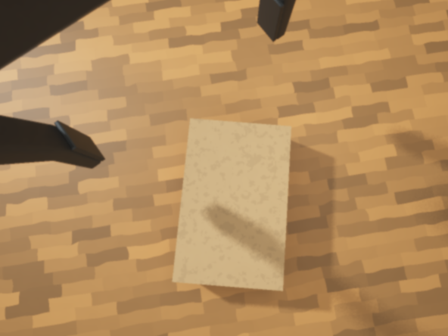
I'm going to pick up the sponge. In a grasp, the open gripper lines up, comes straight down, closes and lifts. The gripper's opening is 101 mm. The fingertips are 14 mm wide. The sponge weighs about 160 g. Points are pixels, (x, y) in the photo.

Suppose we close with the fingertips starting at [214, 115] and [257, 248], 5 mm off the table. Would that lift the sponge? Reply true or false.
false
